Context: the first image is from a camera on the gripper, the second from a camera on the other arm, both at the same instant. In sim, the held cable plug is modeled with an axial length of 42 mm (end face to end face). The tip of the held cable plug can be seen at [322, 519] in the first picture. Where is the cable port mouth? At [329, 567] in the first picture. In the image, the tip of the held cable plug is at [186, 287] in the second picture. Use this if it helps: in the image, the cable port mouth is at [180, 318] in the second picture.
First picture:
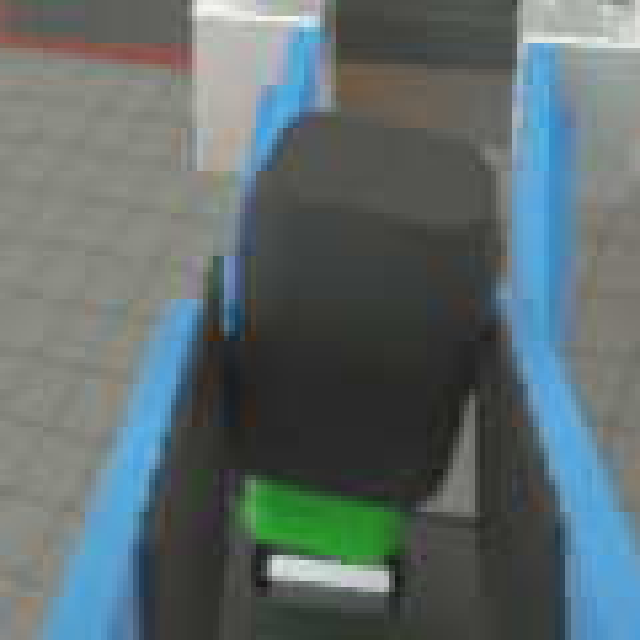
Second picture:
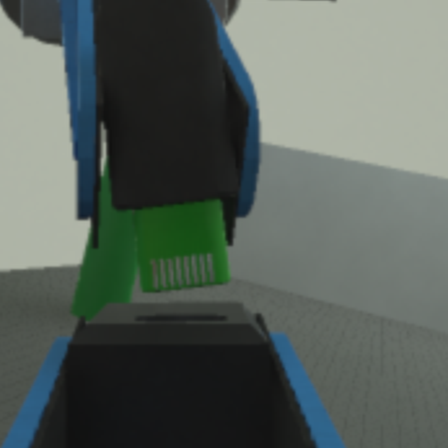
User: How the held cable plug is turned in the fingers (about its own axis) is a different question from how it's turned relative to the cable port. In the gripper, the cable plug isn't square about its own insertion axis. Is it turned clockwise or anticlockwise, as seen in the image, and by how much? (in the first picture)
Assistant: clockwise, 12°

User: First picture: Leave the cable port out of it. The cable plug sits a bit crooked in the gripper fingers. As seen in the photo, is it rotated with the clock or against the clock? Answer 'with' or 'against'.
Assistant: with
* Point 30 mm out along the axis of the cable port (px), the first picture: [321, 333]

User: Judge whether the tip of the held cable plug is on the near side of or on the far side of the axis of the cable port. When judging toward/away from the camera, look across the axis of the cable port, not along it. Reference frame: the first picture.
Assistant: Far side

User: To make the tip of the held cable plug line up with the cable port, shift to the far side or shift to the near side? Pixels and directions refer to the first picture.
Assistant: Near side

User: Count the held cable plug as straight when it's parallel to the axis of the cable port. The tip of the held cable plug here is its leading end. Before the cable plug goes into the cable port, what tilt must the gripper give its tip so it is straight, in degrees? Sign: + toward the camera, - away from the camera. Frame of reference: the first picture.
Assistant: +2°

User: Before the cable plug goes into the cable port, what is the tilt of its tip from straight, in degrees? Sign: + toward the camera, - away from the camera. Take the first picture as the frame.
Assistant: -2°
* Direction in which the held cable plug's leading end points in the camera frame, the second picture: [0.12, 0.97, -0.19]
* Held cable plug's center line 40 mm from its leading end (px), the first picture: [380, 185]
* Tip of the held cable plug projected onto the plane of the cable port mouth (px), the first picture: [323, 547]
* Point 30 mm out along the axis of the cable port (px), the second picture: [179, 95]

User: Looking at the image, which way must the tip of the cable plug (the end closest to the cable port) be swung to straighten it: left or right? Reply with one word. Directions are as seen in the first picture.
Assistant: right

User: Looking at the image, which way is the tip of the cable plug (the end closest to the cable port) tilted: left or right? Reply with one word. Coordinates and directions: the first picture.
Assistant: left
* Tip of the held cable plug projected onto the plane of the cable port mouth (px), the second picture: [186, 320]
